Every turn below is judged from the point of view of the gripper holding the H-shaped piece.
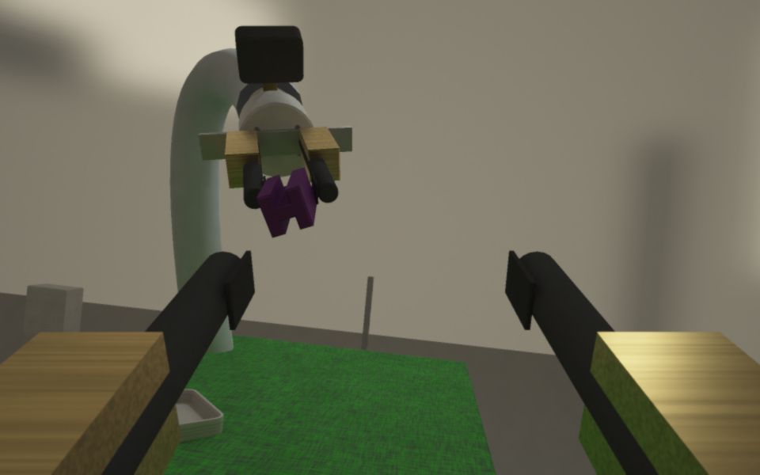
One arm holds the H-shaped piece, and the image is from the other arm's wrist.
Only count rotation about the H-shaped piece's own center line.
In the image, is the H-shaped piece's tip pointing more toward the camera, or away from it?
Toward

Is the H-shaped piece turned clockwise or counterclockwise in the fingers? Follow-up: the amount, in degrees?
Clockwise, 15°
